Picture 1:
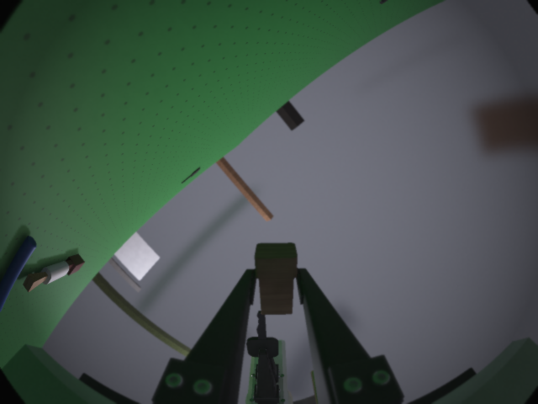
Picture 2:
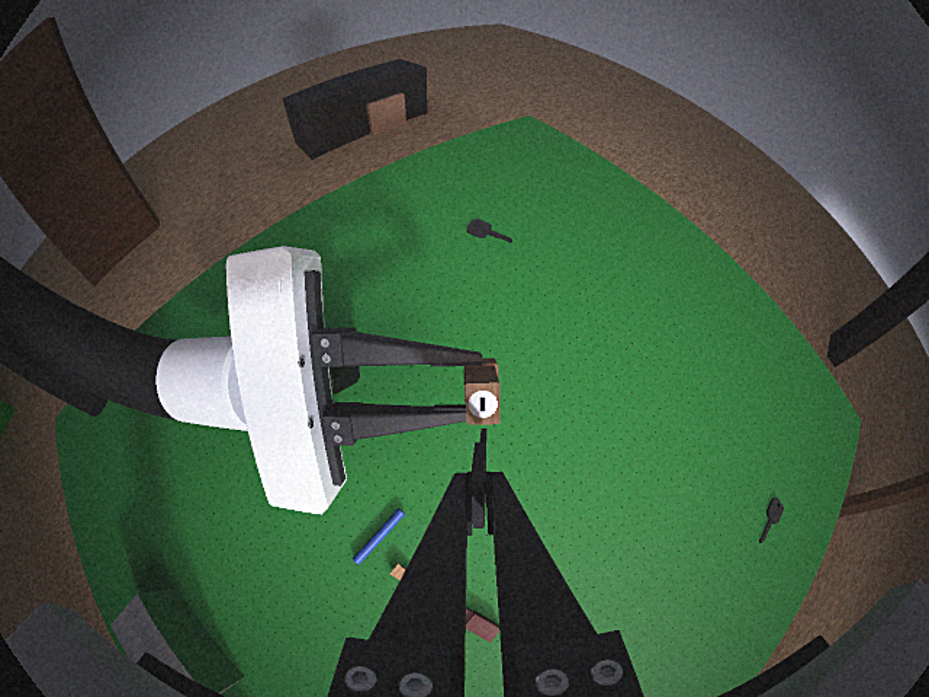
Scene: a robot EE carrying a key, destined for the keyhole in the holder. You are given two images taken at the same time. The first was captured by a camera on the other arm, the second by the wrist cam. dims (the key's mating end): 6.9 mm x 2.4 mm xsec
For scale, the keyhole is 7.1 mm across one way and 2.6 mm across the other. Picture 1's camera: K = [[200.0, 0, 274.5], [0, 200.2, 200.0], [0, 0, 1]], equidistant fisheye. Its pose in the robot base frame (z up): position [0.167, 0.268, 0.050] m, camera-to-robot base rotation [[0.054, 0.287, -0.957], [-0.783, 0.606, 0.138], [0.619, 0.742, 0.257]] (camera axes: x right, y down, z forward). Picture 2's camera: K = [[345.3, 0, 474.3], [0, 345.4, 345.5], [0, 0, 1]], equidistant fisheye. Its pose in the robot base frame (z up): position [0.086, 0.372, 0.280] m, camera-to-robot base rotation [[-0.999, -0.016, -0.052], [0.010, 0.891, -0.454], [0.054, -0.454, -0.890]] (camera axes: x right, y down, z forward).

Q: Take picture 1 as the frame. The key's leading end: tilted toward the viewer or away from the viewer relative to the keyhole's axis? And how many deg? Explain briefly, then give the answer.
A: Leading end at (259, 311)
30 mm back along its center line: (262, 339)
If it were straight, that would be at (262, 337)
The difference has a component of 1.9 px toward the viewer
At about 0.98 px/mm, that's 1.9 / 0.98 = 1.9 mm
Its rear end leans asin(1.9 / 30) = 4° that way, so its leading end points away from the viewer
=> away, 4°
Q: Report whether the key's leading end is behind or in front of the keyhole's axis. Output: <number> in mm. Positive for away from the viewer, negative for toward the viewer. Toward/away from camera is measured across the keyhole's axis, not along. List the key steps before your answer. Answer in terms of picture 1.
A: Picture 1: leading end at (259, 311), keyhole at (276, 306)
Picture 2: leading end at (484, 432), keyhole at (482, 404)
Let g be the gap along the axis, d the offset away from picture 1's camera, and s the offset to the right in picture 1
s ≈ -11.4 mm
In picture 1 it looks 3.7 mm out along the axis: 0.71 g - 0.7 d - 0.04 s = 3.7
In picture 2 it looks -0.2 mm across the axis (right is positive): 0.99 d + 0.11 s = -0.2
Solving: g = 5.6 mm, d = 1.1 mm
=> +1.1
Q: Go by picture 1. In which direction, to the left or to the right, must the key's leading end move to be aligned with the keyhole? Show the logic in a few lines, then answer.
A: Leading end at (259, 311), keyhole at (276, 306)
Gap along the axis ≈ 5.5 mm
Pushed straight in, it lands at (259, 306)
Its miss has a component of 17.3 px to the left
Scale that way ≈ 1.52 px/mm
Offset = 17.3 / 1.52 = 11.4 mm
=> right
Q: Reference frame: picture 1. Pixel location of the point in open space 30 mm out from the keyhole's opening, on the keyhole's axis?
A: (277, 333)
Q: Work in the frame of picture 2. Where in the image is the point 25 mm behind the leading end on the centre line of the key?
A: (481, 460)
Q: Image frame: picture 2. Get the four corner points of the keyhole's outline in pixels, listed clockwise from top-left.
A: (479, 396), (485, 396), (485, 411), (480, 411)
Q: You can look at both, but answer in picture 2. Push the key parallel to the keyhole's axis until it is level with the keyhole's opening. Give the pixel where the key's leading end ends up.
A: (484, 427)
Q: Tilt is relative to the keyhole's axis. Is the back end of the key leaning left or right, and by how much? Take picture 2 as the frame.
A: Left, 4°
